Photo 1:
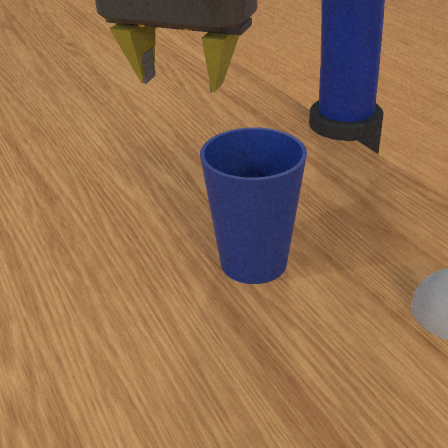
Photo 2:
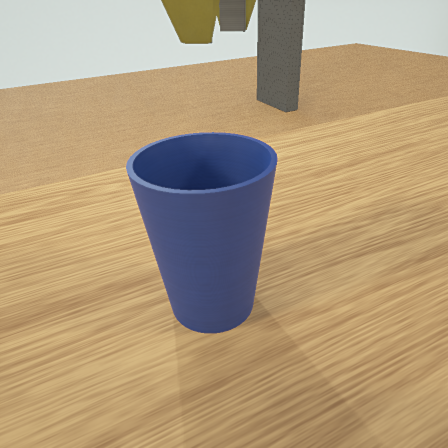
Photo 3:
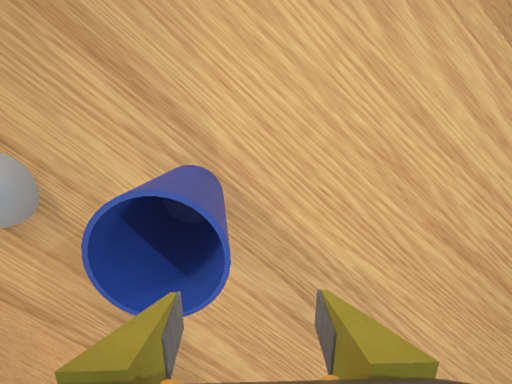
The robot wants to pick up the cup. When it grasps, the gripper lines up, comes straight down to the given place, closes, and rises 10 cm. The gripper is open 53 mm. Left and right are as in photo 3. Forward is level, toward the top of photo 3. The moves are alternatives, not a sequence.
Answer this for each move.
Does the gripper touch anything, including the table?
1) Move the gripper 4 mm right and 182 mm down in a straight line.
Yes.
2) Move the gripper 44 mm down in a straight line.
No.
